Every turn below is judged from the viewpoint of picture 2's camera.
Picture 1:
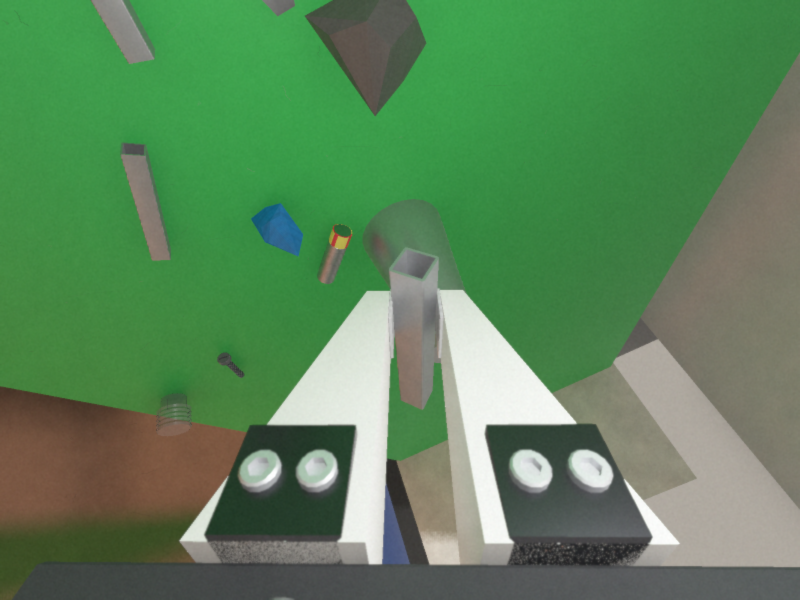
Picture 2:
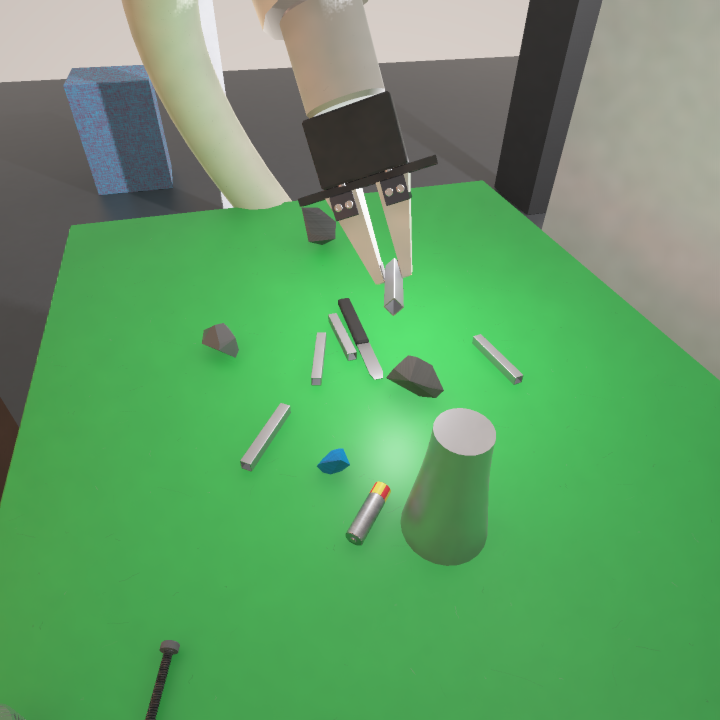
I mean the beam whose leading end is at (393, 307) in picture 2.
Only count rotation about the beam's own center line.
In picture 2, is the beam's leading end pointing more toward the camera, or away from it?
toward

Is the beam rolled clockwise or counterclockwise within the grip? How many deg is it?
counterclockwise, 26 degrees

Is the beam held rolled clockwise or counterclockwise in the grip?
counterclockwise
